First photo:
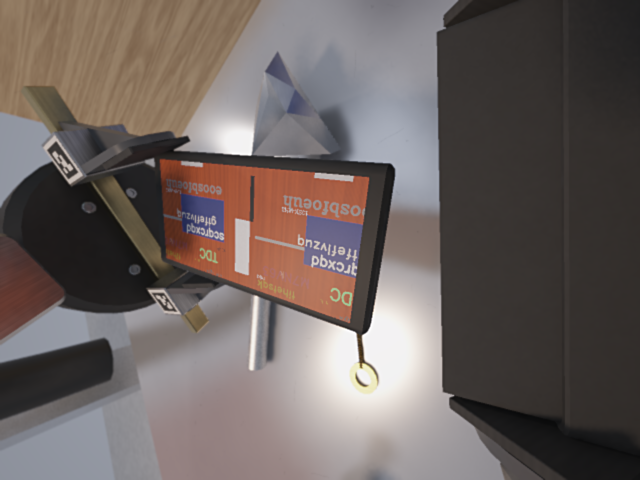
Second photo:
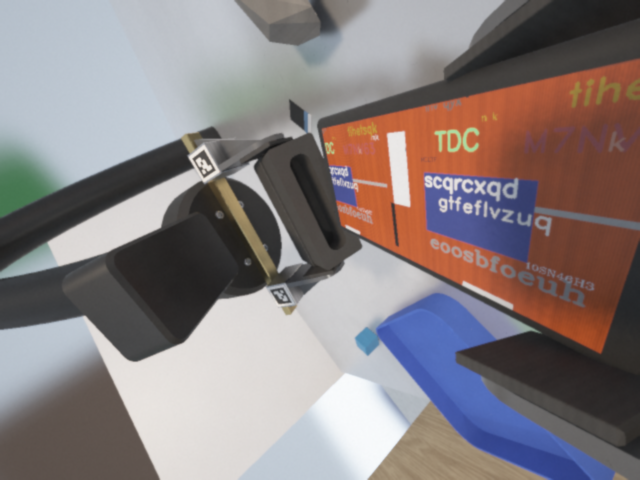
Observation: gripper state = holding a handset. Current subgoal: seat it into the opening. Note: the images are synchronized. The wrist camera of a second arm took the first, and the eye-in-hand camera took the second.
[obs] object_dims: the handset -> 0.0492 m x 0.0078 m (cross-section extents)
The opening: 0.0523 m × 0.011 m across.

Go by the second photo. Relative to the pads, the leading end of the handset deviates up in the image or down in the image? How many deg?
up, 18°
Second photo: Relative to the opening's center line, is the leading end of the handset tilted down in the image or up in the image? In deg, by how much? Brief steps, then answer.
Leading end at [334, 177]
50 mm back along its center line: [420, 191]
If it were straight, that would be at [418, 150]
The difference has a component of 40.6 px down in the image
At about 3.82 px/mm, that's 40.6 / 3.82 = 10.6 mm
Its back end leans asin(10.6 / 50) = 12° that way, so its leading end points up in the image
Answer: up, 12°
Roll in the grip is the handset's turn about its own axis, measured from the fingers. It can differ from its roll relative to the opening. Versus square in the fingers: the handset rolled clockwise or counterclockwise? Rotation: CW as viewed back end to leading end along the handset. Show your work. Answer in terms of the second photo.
Across its leading end, its midline runs from [323, 120] to [344, 225]
Square in the fingers, that would run from [340, 119] to [329, 228]
So it's rolled about 19° counterclockwise
Answer: counterclockwise
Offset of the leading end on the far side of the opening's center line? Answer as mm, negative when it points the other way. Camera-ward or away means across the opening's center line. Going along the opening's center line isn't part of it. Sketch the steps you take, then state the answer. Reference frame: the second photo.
The second photo: leading end at [334, 177], opening at [319, 204]
The first photo: leading end at [380, 256], opening at [443, 217]
Let g be the gap along the axis, d the offset away from the second photo's camera, and s the offset downward in the second photo
s ≈ -10.6 mm
In the second photo it looks 8.2 mm out along the axis: 0.38 g + 0.92 d + 0.1 s = 8.2
In the first photo it looks 15.8 mm out along the axis: 1.0 g - 0.05 d + 0.01 s = 15.8
Solving: g = 16.1 mm, d = 3.4 mm
Answer: 3.4
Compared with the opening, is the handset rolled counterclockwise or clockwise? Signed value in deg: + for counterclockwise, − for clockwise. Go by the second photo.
-8
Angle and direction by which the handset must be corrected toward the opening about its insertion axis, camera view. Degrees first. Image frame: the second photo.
8° counterclockwise
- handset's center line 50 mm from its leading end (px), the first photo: [243, 226]
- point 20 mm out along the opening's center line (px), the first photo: [358, 222]
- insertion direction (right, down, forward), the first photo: [0.87, -0.01, -0.49]
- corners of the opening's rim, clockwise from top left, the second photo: [286, 159], [305, 150], [348, 243], [332, 253]
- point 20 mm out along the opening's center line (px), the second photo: [337, 202]
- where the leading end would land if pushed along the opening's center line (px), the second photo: [321, 182]
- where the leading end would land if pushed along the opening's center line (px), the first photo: [445, 257]
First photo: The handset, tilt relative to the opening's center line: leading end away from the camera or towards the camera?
away
